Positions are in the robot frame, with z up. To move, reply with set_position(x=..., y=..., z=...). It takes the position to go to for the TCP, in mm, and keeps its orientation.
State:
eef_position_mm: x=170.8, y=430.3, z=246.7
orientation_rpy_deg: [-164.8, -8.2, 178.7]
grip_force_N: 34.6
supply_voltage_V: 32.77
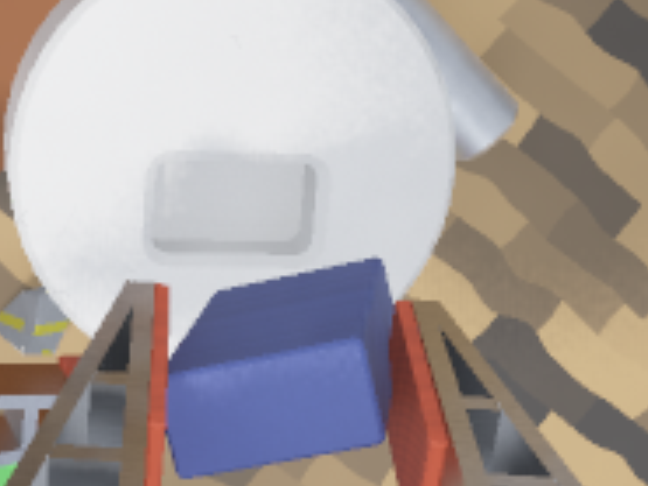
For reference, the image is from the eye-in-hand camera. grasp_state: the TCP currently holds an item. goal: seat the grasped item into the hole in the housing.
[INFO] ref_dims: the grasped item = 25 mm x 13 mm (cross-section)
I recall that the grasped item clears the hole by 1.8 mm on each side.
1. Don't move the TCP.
set_position(x=170.8, y=430.3, z=246.7)
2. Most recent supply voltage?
32.77 V
